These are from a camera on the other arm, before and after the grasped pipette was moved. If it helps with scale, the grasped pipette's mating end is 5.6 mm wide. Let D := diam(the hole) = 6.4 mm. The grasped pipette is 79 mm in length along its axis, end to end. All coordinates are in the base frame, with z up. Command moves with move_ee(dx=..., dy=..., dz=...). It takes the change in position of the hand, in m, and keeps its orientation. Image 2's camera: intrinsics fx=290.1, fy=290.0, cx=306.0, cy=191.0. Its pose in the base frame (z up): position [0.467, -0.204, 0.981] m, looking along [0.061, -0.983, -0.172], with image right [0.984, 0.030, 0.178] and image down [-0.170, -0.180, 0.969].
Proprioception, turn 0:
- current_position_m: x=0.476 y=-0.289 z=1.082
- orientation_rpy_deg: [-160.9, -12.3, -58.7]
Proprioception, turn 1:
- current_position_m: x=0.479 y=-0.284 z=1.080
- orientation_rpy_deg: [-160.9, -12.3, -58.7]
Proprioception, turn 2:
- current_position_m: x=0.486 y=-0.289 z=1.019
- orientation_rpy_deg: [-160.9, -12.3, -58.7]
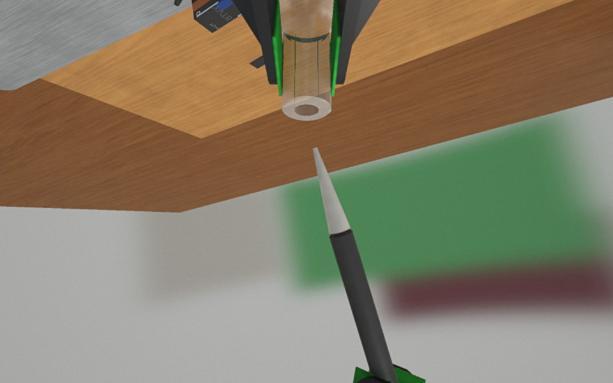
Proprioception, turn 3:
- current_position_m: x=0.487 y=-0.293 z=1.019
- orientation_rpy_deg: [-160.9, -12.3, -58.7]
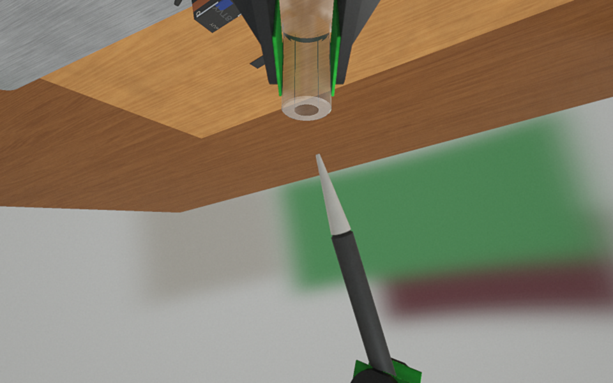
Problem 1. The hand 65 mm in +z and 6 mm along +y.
move_ee(dx=0.000, dy=0.006, dz=0.065)
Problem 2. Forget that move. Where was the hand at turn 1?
x=0.479 y=-0.284 z=1.080
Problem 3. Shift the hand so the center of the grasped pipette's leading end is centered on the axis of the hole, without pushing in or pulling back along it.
move_ee(dx=-0.003, dy=0.005, dz=-0.001)
